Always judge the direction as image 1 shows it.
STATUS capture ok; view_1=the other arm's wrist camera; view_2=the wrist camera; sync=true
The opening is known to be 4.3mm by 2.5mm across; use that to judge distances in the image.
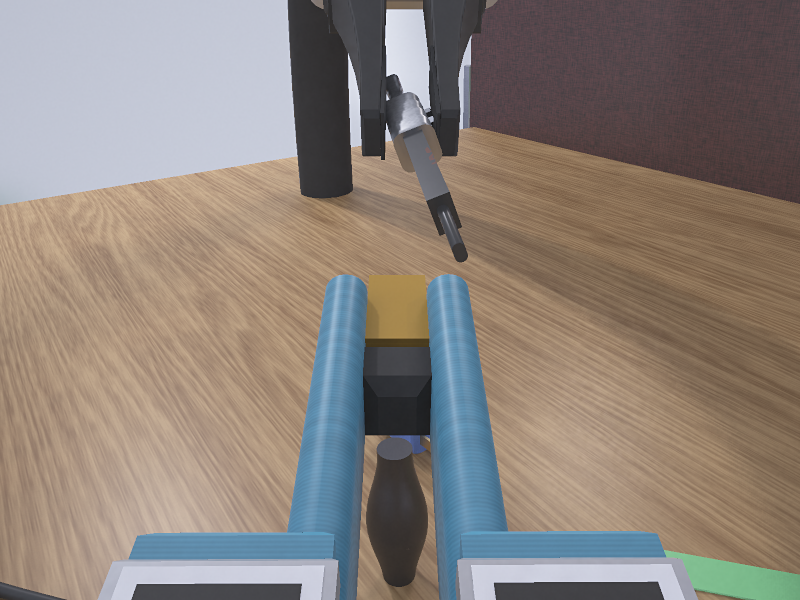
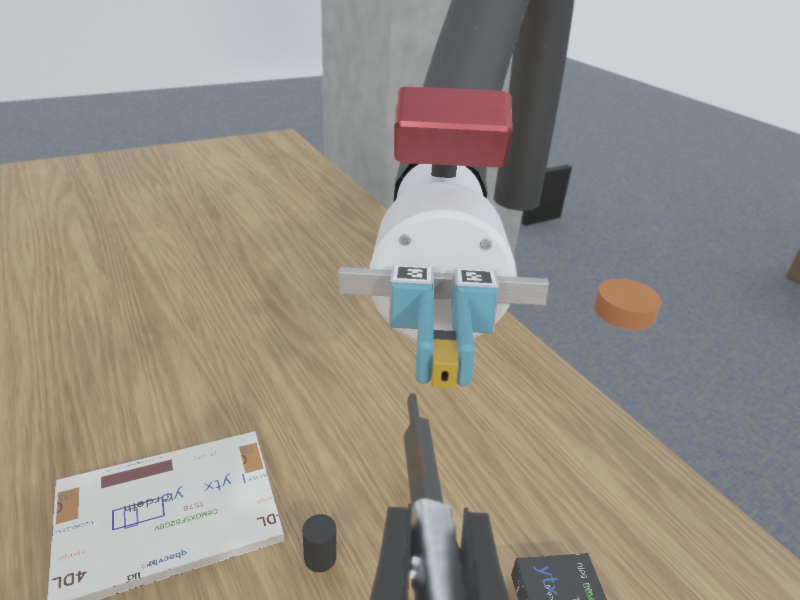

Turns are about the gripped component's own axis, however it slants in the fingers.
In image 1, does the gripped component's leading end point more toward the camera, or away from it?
toward
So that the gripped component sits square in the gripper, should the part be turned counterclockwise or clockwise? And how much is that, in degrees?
clockwise, 20 deg
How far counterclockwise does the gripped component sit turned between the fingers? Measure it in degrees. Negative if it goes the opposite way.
+20
